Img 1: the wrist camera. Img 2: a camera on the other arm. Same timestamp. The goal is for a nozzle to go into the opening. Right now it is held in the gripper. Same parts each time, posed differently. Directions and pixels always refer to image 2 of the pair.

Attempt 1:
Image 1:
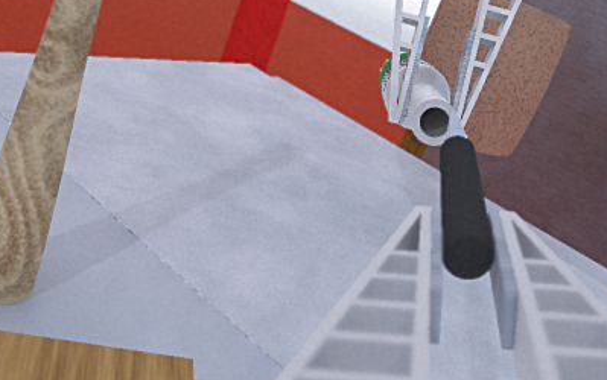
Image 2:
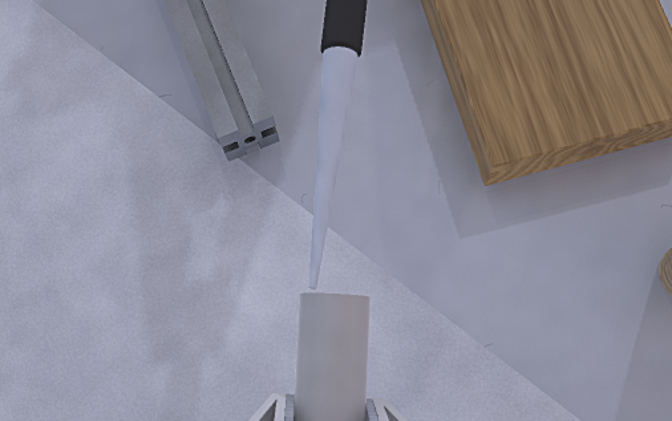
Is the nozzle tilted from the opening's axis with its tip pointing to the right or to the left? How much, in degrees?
4.0° left
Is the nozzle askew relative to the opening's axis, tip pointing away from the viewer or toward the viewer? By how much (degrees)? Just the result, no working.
5.3° toward
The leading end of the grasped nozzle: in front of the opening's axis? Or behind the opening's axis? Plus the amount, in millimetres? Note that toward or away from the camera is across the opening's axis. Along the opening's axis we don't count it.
4.7 mm in front
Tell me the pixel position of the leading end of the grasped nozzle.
(312, 288)
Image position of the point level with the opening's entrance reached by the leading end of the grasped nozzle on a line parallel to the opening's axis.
(312, 293)
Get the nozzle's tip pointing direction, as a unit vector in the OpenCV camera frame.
[-0.13, 0.98, -0.17]

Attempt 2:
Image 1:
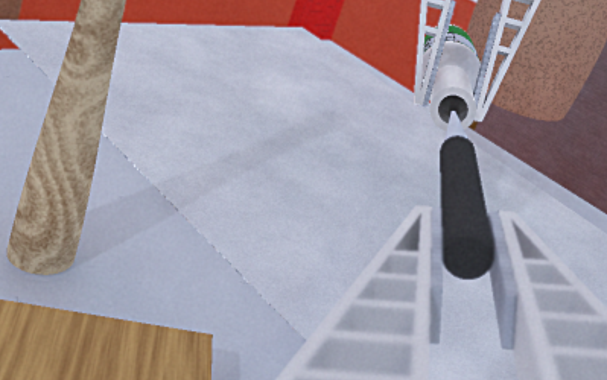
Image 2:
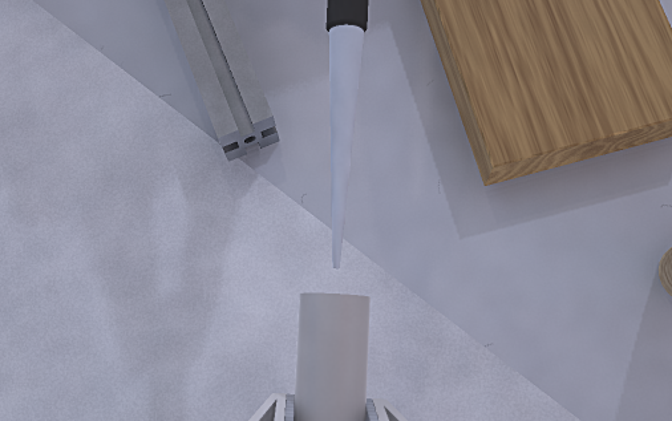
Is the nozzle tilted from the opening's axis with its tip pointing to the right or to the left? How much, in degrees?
0.0°
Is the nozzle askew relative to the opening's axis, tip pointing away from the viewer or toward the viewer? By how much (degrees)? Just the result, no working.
0.0°
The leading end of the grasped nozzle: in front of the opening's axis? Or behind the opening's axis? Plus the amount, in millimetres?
0.0 mm
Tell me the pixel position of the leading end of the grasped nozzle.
(336, 268)
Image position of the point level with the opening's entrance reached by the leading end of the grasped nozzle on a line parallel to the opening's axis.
(334, 295)
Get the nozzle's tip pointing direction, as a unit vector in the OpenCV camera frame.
[-0.05, 0.99, -0.09]

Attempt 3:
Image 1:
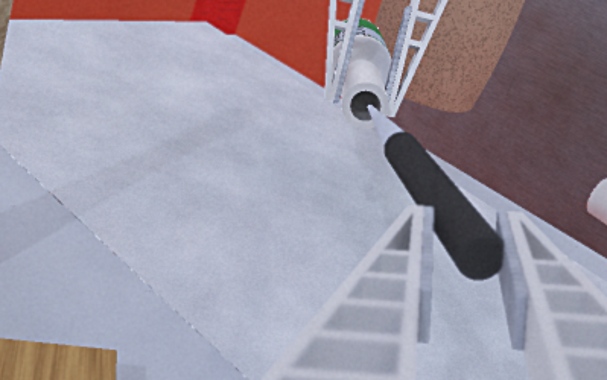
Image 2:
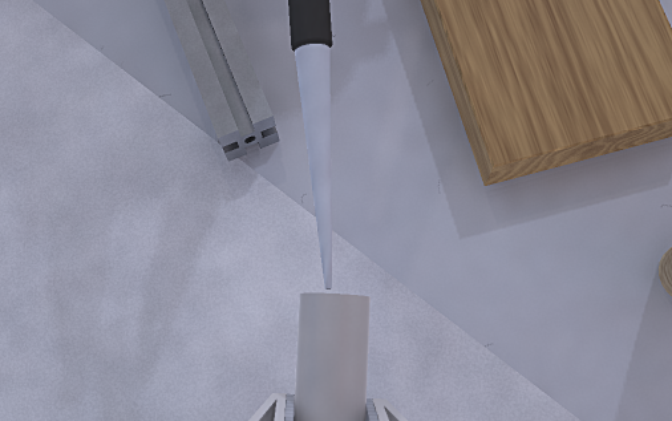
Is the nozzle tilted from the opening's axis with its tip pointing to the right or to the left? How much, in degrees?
6.5° right
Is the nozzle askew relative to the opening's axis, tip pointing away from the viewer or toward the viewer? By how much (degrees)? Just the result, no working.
1.4° away
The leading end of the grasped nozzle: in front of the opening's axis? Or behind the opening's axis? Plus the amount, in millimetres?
0.3 mm in front
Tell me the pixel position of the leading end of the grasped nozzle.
(328, 289)
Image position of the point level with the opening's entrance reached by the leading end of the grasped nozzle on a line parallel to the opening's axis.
(328, 295)
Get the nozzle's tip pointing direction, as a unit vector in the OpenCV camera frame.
[0.06, 1.00, -0.07]

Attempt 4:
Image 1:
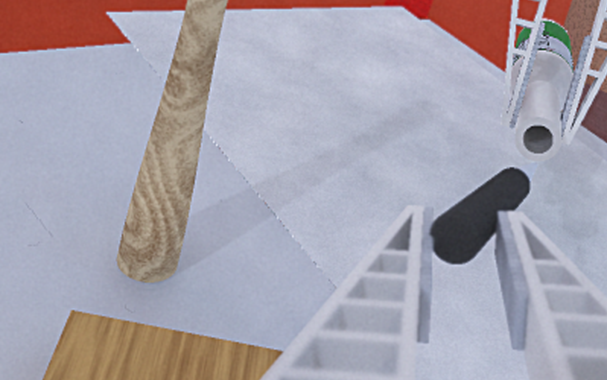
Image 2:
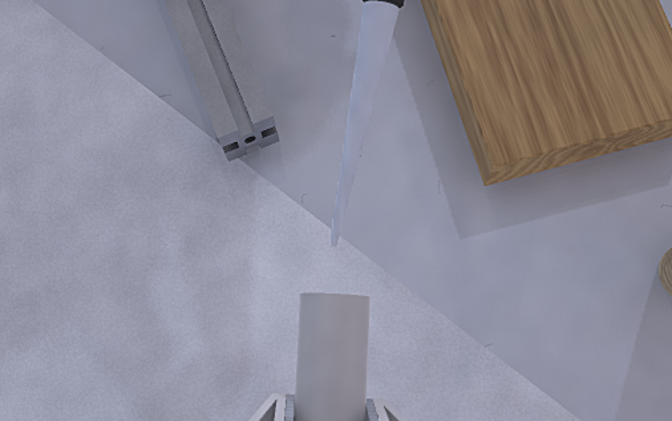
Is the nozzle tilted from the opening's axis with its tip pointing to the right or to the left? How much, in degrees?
8.9° left
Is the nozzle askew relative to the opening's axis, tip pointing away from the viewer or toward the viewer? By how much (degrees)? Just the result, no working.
10.4° away
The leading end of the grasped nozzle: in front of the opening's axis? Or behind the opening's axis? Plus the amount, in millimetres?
4.8 mm behind
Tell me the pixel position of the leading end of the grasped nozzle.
(332, 246)
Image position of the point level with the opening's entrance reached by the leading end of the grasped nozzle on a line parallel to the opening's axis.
(330, 296)
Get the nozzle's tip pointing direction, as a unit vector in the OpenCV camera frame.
[-0.19, 0.98, 0.10]
